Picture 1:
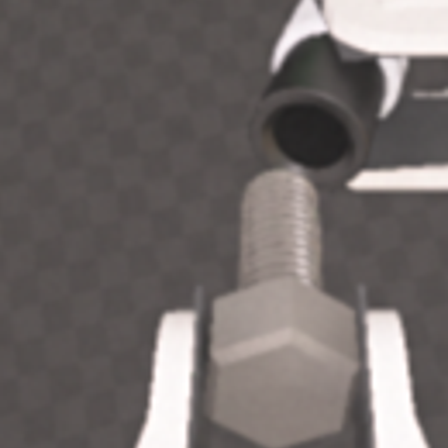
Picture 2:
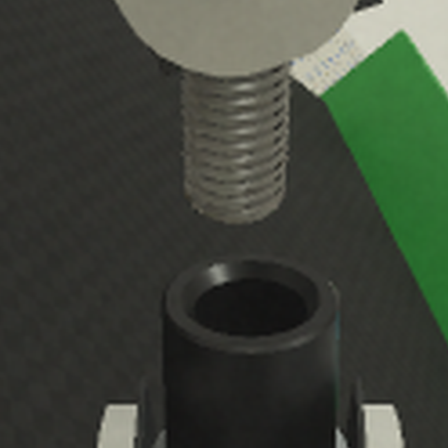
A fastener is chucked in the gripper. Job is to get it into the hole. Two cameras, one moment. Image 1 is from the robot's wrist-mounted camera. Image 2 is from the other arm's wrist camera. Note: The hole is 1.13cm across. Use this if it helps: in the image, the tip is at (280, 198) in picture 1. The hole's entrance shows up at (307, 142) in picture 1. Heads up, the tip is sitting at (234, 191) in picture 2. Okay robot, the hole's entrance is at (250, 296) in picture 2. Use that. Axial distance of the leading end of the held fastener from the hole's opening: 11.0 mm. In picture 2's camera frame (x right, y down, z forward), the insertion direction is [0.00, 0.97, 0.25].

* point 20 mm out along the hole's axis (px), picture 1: (268, 237)
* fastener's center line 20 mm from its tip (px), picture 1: (280, 315)
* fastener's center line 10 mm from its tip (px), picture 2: (236, 108)
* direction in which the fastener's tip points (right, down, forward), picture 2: [-0.02, 0.86, 0.51]
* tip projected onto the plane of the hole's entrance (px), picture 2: (235, 291)
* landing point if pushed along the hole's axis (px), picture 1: (300, 149)

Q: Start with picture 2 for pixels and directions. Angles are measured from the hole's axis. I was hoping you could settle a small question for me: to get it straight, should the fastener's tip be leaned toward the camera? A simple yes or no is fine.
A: Yes

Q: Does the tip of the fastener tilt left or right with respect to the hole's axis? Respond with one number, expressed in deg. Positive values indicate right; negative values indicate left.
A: -1

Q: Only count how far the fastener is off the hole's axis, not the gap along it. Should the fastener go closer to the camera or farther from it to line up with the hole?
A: Closer

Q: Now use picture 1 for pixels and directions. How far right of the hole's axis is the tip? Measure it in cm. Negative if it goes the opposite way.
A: -0.06
